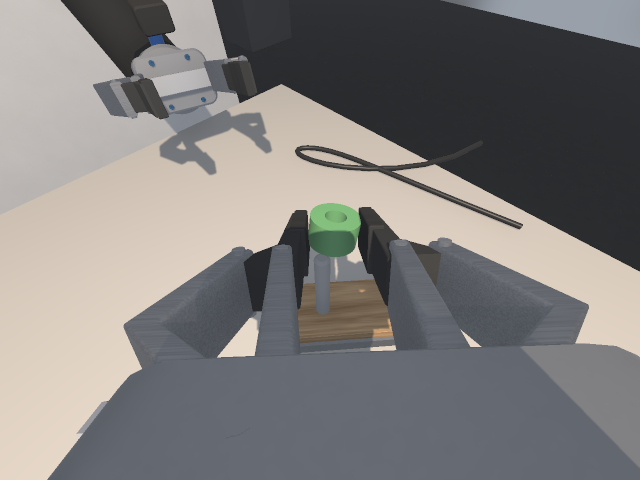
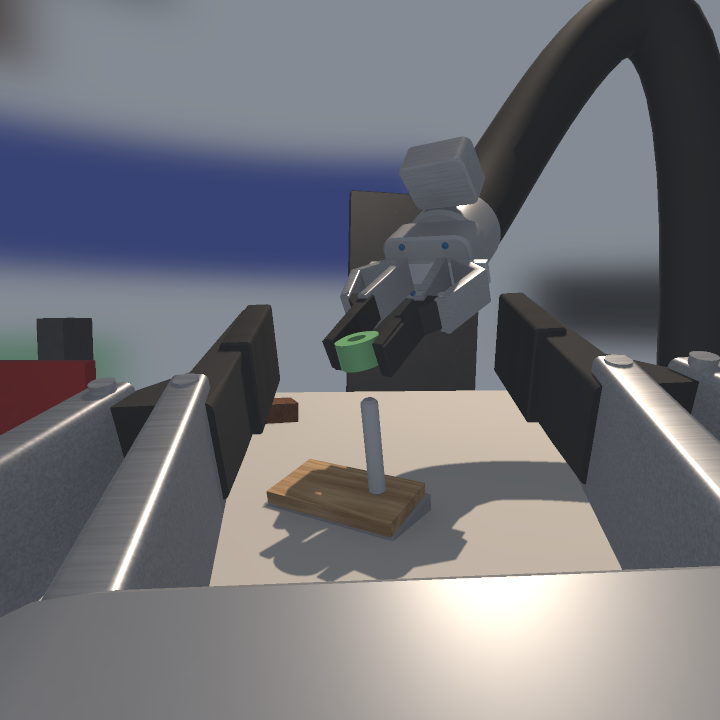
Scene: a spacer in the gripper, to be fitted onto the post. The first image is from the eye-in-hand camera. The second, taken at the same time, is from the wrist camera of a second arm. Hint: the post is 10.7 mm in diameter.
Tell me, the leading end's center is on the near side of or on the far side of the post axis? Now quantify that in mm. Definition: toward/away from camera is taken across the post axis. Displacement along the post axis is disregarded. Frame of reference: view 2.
far side, 7.6 mm
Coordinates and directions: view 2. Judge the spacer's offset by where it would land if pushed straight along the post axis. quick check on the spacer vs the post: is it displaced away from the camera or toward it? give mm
away from the camera, 7.6 mm
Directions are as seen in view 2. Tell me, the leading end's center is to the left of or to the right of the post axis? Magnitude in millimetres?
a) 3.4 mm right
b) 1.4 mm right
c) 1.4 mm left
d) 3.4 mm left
c
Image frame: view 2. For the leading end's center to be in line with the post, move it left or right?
right
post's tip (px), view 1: (322, 257)
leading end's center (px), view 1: (331, 241)
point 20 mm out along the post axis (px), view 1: (321, 234)
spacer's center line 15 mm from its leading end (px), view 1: (335, 218)
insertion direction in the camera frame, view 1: [0.02, 0.72, 0.70]
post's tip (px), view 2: (368, 399)
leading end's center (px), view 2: (363, 364)
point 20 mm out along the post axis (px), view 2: (365, 367)
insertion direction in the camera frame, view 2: [0.09, 0.96, 0.27]
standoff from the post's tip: 19.8 mm
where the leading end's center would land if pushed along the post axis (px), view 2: (366, 394)
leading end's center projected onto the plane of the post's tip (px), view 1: (331, 264)
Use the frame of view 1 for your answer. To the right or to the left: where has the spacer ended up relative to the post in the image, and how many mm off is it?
To the right, 5.7 mm
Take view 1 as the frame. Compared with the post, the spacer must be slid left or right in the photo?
Left
